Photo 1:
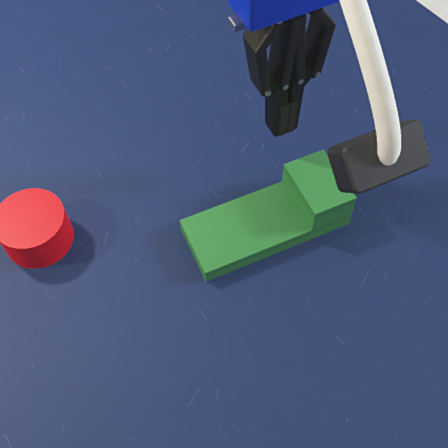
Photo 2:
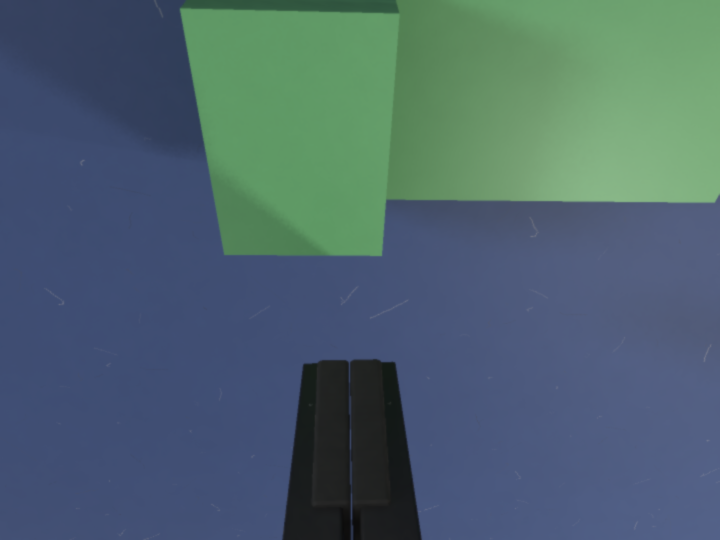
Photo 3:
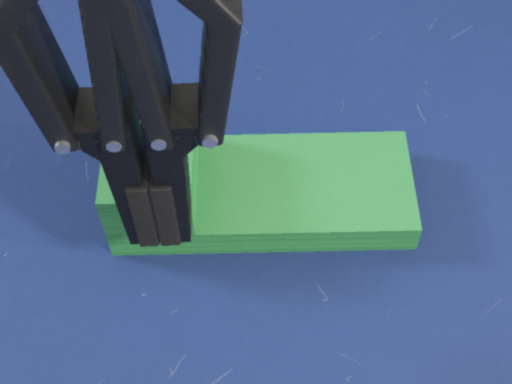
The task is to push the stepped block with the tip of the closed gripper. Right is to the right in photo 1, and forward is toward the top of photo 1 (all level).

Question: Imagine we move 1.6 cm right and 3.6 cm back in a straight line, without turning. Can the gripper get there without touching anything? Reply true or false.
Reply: true
